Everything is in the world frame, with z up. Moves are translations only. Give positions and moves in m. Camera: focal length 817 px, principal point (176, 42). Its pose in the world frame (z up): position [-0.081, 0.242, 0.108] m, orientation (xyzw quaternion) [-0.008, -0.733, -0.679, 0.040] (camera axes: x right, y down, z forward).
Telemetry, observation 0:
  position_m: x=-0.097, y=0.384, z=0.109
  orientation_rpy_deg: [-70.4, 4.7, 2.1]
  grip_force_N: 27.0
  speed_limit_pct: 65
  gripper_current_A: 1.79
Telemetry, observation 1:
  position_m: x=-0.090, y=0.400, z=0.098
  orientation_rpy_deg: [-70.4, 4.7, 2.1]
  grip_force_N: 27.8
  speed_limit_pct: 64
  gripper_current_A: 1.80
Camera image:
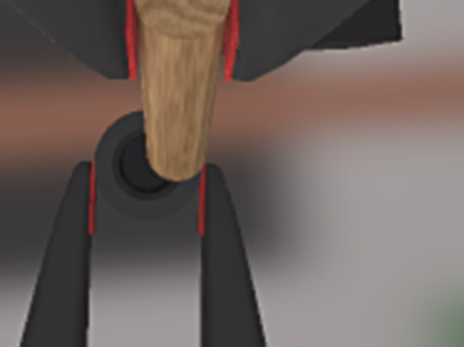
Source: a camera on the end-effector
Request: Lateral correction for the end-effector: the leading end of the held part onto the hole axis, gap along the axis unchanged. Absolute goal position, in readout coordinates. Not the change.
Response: x=-0.082, y=0.400, z=0.101

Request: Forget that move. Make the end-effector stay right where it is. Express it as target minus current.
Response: x=0.000, y=0.000, z=0.000
